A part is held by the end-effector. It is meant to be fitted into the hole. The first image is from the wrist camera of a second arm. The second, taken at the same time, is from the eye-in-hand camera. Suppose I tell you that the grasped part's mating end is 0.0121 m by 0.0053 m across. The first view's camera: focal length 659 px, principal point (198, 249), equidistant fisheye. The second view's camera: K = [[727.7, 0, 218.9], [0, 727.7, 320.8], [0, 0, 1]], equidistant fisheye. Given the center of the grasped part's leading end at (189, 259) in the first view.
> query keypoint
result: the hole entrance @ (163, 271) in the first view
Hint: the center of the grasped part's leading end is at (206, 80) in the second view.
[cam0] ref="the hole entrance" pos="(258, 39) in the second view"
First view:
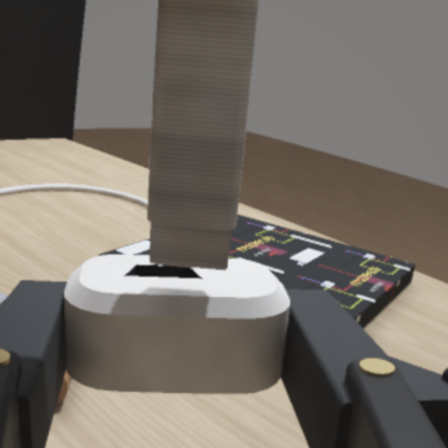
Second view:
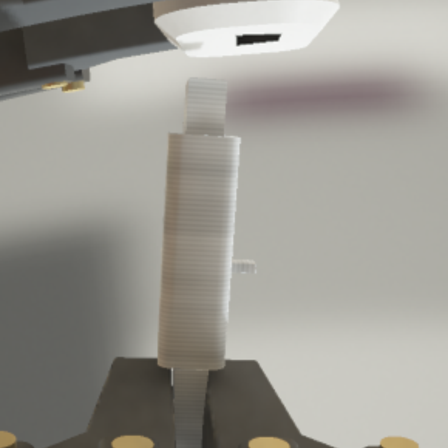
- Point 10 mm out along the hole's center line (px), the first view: (165, 214)
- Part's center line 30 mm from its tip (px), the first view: (203, 68)
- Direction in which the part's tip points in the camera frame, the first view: [-0.07, 0.89, 0.45]
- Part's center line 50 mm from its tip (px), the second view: (186, 411)
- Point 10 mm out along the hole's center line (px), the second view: (264, 110)
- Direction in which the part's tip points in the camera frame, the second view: [0.06, -0.96, -0.26]
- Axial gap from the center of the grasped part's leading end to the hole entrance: 5 mm
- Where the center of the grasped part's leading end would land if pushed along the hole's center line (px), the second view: (203, 47)
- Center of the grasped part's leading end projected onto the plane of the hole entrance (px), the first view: (187, 288)
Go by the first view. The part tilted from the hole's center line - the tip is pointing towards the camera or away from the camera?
Away
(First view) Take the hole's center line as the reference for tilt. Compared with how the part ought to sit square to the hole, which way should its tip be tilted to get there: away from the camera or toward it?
Toward it
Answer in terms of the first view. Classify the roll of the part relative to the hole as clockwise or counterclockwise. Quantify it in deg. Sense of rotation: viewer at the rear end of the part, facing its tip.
Clockwise, 6°
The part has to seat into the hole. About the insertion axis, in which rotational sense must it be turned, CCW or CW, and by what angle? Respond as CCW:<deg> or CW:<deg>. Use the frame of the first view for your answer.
CCW:6
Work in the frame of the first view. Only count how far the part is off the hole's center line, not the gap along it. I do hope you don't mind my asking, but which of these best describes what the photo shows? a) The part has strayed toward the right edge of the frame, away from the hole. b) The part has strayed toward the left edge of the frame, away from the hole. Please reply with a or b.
a
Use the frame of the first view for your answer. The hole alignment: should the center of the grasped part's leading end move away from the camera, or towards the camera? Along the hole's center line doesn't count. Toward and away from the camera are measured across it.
Away
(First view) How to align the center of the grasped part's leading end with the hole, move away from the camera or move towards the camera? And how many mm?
Away, 8 mm
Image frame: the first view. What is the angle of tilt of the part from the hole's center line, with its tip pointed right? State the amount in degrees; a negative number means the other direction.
-1
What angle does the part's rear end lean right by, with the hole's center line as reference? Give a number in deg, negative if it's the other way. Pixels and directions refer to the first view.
1
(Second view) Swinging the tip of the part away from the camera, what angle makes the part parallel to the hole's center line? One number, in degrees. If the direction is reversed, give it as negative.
0
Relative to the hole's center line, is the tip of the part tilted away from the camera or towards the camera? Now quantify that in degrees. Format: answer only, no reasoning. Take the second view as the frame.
0°
